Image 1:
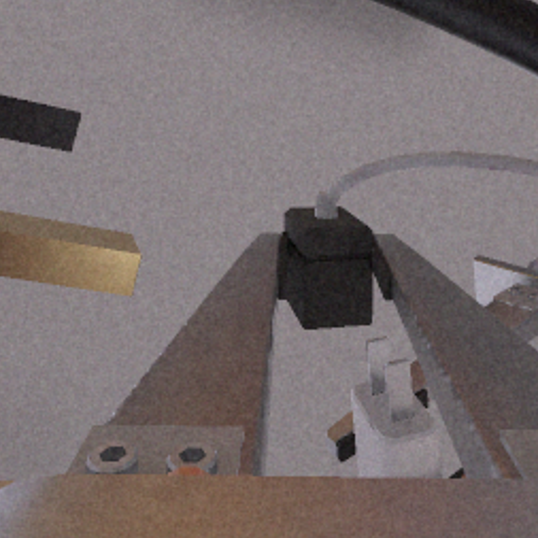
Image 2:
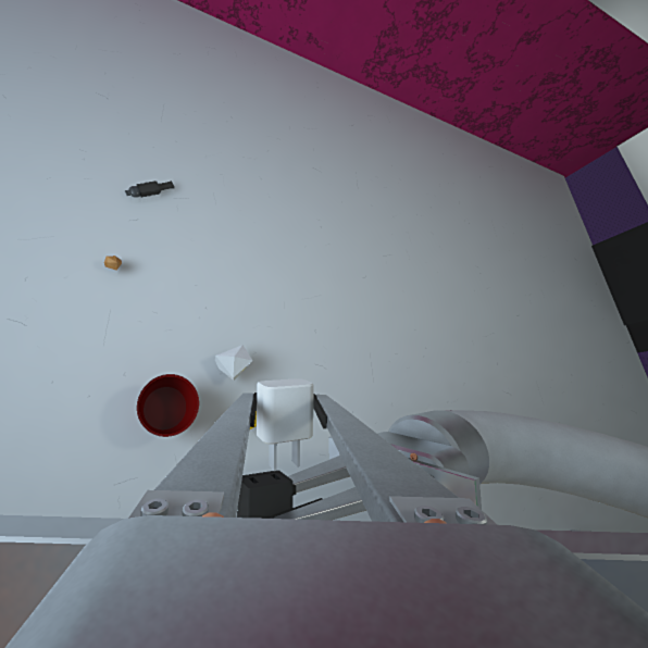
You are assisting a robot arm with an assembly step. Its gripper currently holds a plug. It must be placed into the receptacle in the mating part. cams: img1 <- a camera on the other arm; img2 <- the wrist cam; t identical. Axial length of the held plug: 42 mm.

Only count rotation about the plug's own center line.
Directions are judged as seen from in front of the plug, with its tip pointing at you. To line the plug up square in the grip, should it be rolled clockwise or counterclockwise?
counterclockwise
